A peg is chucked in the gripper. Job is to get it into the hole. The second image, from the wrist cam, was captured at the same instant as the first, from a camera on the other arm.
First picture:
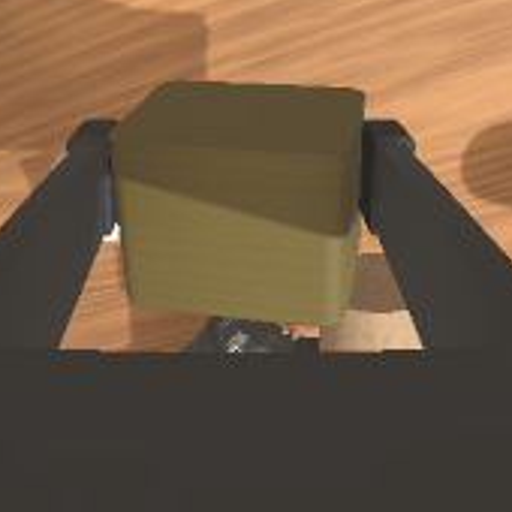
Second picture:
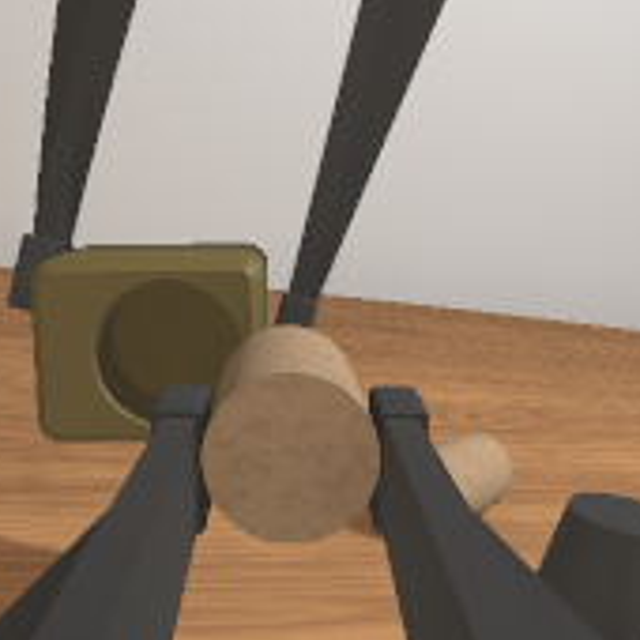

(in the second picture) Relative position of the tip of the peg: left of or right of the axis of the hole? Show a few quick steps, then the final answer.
Tip at (287,392), hole at (166,355)
Gap along the axis ≈ 2.9 mm
Pushed straight in, it lands at (287,389)
Its miss has a component of 120.9 px right
Scale that way ≈ 4.92 px/mm
Offset = 120.9 / 4.92 = 24.6 mm
=> Right
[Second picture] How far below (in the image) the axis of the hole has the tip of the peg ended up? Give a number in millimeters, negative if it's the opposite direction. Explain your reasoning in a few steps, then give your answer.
Tip at (287,392), hole at (166,355)
Gap along the axis ≈ 2.9 mm
Pushed straight in, it lands at (287,389)
Its miss has a component of 34.5 px down in the image
Scale that way ≈ 4.83 px/mm
Offset = 34.5 / 4.83 = 7.1 mm
=> 7.1
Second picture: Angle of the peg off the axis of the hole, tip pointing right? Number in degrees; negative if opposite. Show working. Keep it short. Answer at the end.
Tip at (287,392)
30 mm back along its center line: (289,429)
If it were straight, that would be at (287,432)
The difference has a component of 2.2 px right
At about 5.88 px/mm, that's 2.2 / 5.88 = 0.4 mm
Its tail end leans asin(0.4 / 30) = 1° that way, so its tip points left
=> -1
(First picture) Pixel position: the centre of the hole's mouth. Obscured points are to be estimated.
(268,277)
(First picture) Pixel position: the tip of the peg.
(377,281)
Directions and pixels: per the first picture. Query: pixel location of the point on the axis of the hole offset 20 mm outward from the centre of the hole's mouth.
(269,346)
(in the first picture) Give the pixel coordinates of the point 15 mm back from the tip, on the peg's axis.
(374,333)
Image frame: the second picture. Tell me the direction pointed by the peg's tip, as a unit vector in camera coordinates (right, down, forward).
[-0.02, -0.23, 0.97]
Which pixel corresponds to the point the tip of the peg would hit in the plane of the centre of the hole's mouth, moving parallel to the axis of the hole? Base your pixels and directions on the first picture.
(377,270)
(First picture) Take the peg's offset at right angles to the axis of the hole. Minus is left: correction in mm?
-25.3 mm
